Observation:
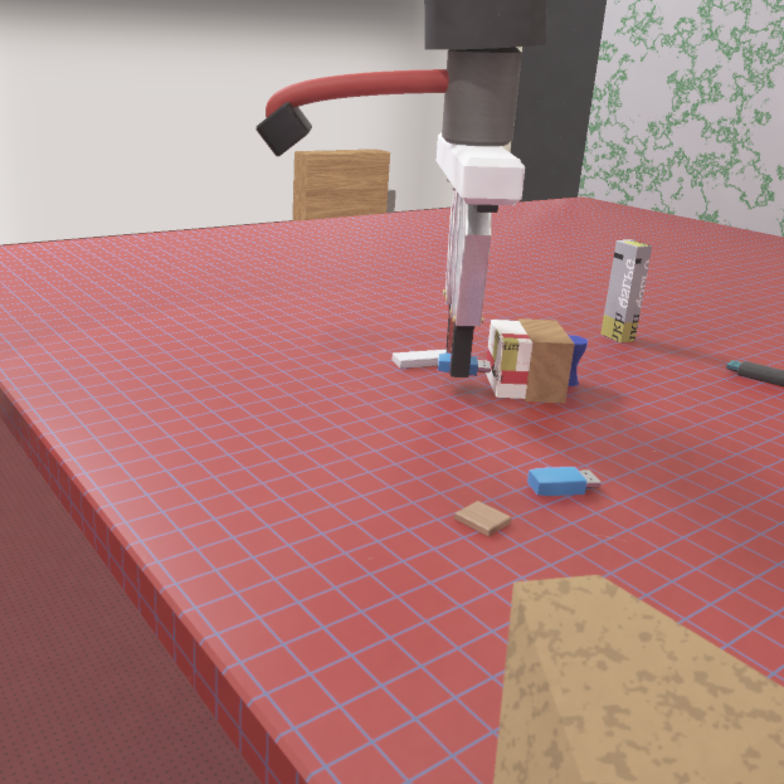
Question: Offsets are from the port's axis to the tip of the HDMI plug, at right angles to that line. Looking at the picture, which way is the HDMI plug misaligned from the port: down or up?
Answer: Up

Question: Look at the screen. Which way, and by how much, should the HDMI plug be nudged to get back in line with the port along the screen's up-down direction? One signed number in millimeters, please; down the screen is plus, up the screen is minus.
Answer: +3.0 mm

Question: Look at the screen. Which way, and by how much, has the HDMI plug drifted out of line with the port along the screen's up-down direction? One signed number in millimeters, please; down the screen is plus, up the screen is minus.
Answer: -3.0 mm

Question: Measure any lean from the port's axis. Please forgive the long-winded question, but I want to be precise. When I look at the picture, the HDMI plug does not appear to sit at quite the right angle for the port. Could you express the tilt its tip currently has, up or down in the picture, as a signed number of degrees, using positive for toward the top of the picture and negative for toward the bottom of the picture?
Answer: -4°
